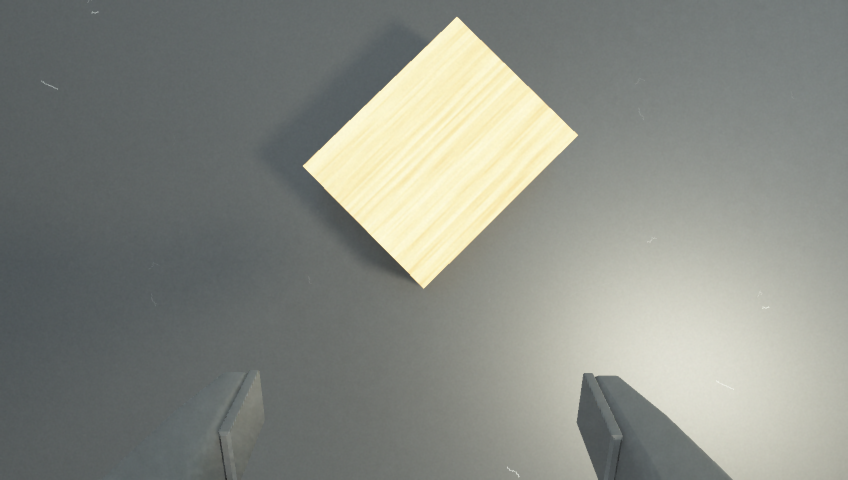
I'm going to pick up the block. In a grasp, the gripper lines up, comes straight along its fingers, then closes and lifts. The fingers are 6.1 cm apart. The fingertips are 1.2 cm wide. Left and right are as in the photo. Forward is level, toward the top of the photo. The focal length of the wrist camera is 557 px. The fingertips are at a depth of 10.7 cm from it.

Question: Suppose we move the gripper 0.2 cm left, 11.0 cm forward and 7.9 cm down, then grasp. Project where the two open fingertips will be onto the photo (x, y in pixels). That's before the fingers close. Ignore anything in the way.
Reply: [327, 23] and [503, 25]

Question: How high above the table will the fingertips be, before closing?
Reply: 5.7 cm

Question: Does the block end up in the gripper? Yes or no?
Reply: No

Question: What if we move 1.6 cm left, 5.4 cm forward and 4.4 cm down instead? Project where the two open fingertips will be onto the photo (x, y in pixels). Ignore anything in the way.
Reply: [255, 163] and [474, 165]
